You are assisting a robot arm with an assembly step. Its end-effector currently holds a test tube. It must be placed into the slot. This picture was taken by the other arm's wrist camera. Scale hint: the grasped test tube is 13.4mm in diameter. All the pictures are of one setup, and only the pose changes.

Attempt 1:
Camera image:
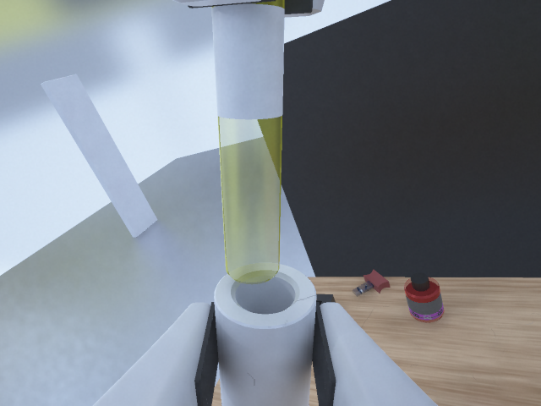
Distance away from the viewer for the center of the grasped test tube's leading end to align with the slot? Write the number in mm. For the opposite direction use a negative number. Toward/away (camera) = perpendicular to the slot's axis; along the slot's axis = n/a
-4.4
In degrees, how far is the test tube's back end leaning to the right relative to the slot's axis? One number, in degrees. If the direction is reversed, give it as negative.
0
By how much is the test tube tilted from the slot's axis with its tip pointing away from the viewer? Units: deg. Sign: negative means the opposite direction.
0
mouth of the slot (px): (265, 289)

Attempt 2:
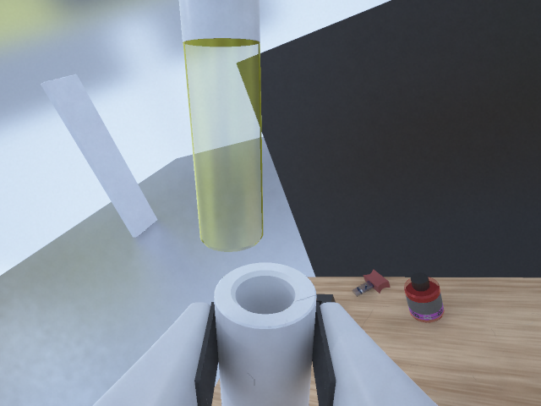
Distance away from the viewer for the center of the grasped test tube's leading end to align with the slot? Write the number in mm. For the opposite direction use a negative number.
3.0
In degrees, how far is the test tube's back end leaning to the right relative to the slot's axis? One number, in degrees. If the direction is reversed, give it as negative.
-1
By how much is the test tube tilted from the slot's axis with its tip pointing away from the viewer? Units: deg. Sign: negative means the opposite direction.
-3
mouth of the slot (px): (265, 289)

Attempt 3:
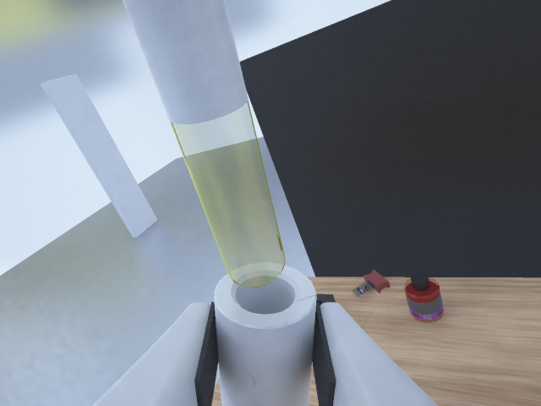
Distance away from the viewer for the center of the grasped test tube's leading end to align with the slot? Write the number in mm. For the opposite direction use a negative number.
1.4
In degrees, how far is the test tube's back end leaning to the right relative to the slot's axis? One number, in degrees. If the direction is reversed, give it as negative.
-12
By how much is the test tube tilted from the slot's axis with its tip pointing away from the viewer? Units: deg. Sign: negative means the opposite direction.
12
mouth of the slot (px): (265, 289)

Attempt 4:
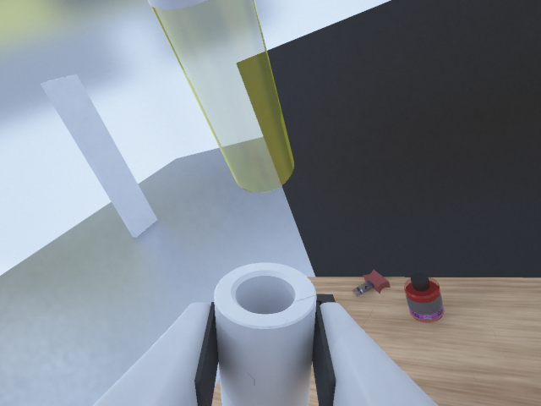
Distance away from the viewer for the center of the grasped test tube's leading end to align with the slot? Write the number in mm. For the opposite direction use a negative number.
-3.8
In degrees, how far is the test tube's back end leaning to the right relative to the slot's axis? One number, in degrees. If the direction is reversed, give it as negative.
-13
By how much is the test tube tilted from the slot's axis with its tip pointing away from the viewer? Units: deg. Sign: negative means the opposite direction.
32
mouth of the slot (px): (265, 289)

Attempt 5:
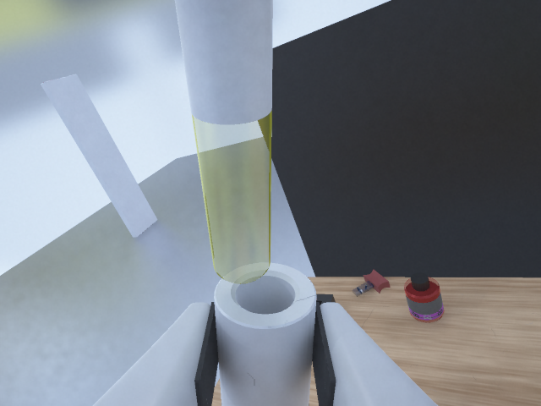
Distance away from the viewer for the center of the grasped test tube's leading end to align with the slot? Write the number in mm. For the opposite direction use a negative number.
-1.1
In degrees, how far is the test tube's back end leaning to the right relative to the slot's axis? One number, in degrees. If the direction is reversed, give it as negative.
-1
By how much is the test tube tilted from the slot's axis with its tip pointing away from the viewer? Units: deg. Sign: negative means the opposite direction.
15
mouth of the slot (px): (265, 289)

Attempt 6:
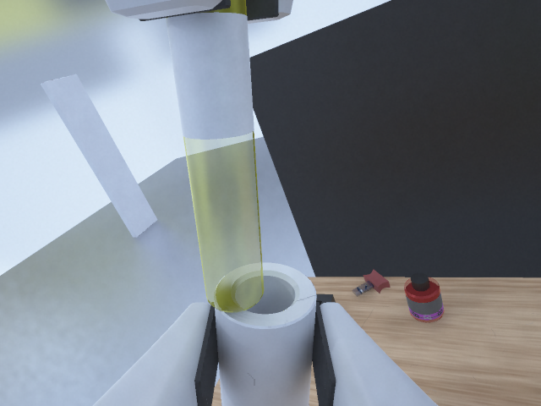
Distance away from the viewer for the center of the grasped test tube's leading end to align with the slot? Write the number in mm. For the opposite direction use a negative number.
2.2
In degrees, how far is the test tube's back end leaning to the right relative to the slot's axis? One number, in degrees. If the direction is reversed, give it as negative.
-3
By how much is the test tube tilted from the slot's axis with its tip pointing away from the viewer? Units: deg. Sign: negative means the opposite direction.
0
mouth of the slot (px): (265, 289)

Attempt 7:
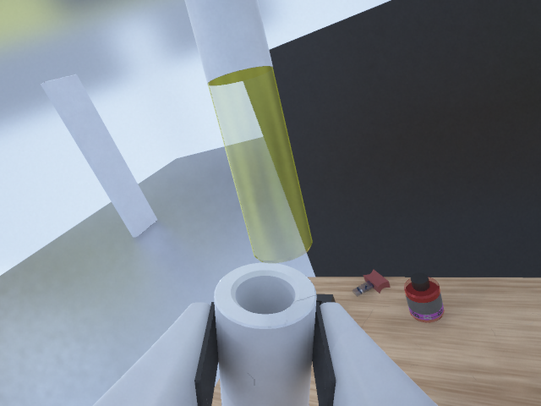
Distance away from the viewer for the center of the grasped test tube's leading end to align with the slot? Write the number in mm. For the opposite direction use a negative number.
1.6
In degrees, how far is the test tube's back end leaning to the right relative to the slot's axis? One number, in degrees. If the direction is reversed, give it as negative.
-14
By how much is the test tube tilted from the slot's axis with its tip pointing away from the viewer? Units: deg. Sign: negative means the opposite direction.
-9
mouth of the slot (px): (265, 289)

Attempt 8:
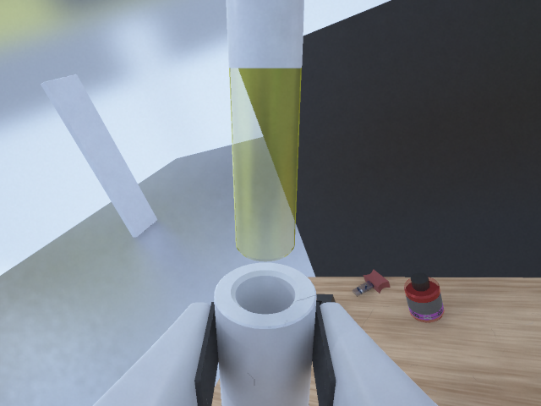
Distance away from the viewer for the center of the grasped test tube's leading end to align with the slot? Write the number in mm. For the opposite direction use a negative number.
0.0
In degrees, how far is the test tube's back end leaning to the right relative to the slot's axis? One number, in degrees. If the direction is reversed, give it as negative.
0
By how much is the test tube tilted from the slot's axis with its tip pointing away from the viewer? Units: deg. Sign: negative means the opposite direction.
0
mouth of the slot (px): (265, 289)
